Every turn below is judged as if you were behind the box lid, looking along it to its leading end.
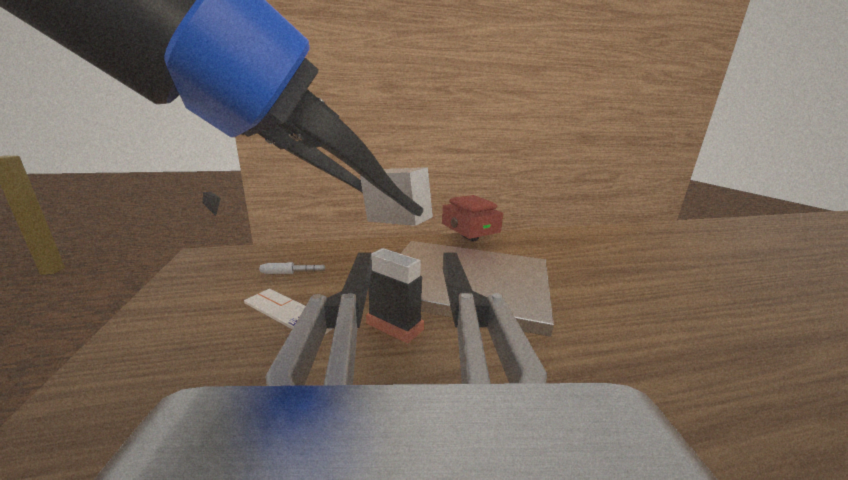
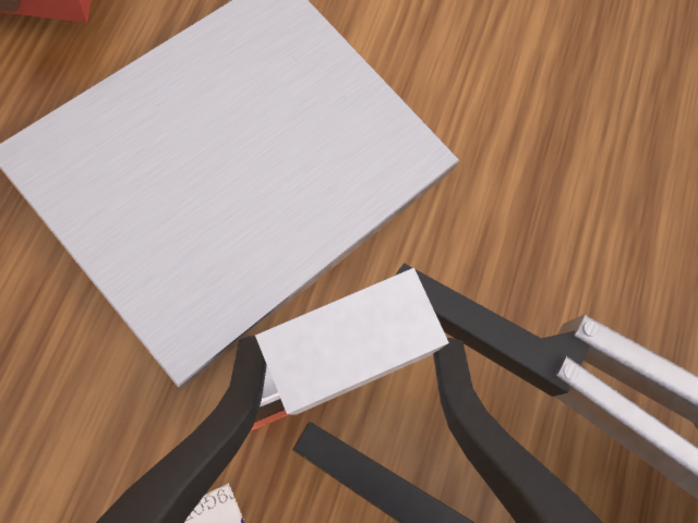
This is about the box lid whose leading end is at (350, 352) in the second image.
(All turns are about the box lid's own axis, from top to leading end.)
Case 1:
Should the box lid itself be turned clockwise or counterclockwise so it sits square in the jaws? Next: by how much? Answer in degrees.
clockwise, 24°

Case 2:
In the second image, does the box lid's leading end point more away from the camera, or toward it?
away
